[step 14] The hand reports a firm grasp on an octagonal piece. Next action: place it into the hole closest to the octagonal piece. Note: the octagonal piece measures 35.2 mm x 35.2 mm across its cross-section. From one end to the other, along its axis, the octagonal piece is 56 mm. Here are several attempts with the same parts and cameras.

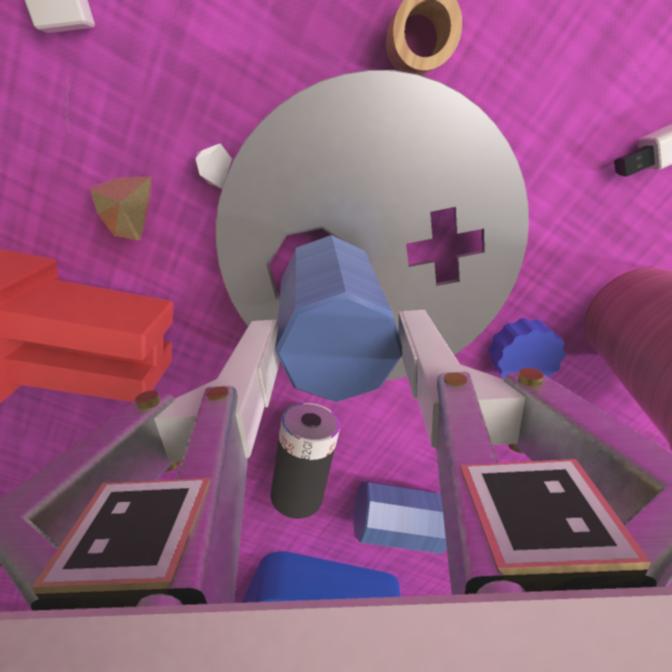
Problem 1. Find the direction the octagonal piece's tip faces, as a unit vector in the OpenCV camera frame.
[-0.08, -0.50, 0.86]

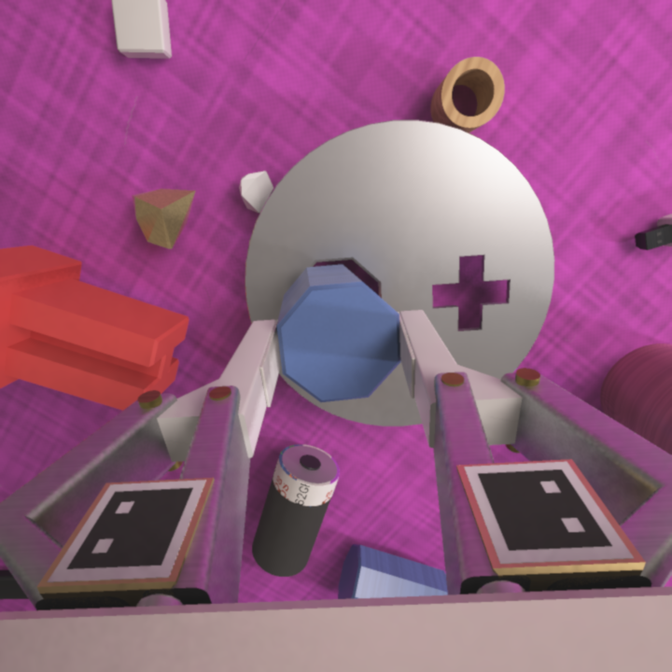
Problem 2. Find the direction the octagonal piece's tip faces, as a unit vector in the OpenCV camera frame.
[-0.09, -0.26, 0.96]

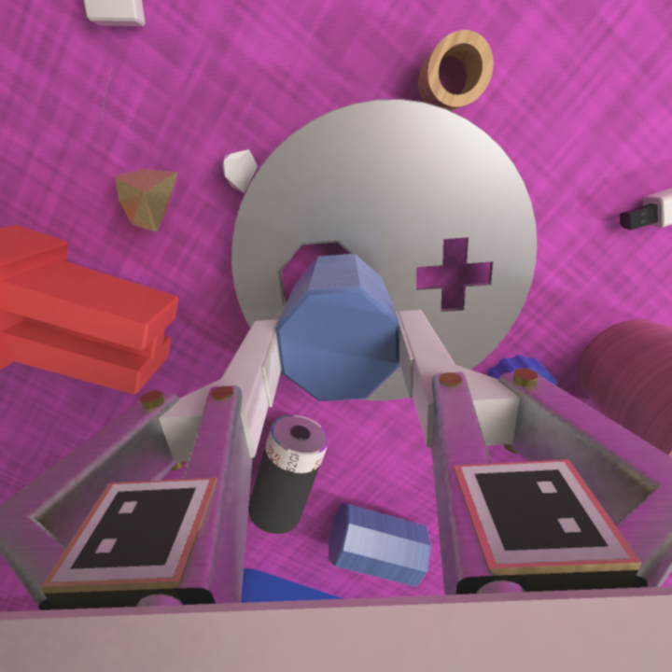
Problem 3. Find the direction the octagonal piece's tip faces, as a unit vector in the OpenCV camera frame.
[0.01, -0.36, 0.93]

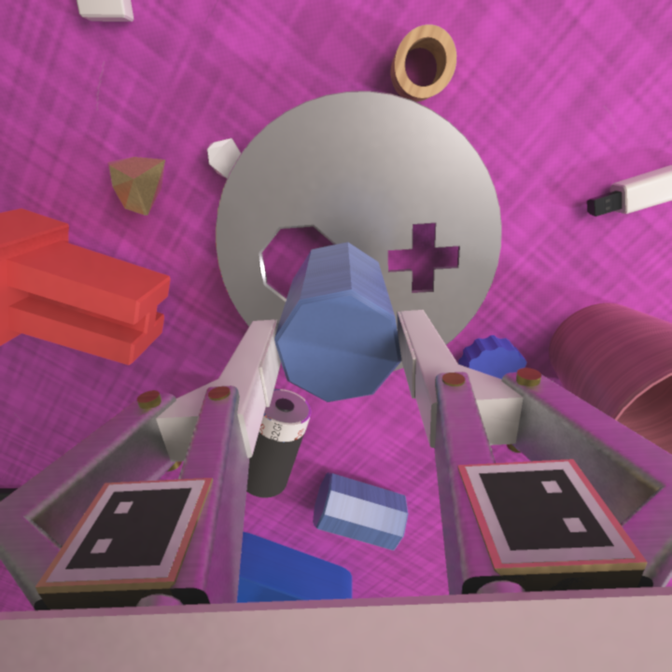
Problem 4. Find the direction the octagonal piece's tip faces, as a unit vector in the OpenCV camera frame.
[0.01, -0.45, 0.89]

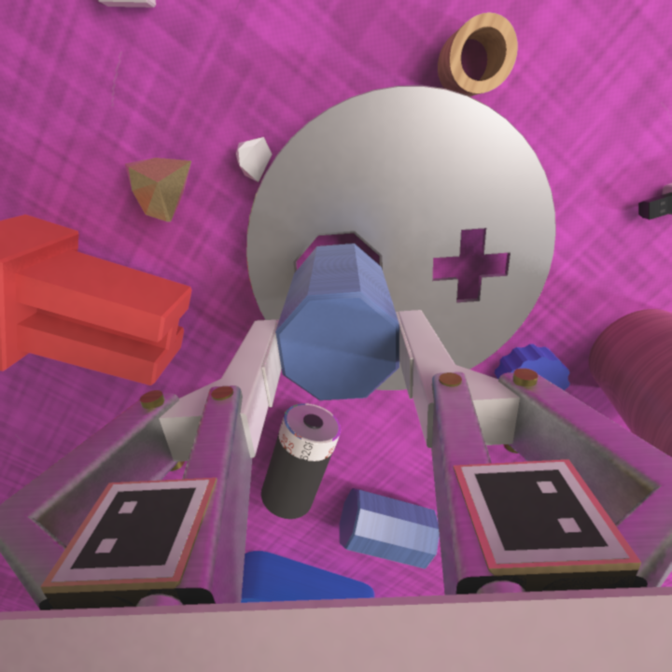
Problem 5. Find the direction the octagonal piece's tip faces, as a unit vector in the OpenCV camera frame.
[0.01, -0.45, 0.89]
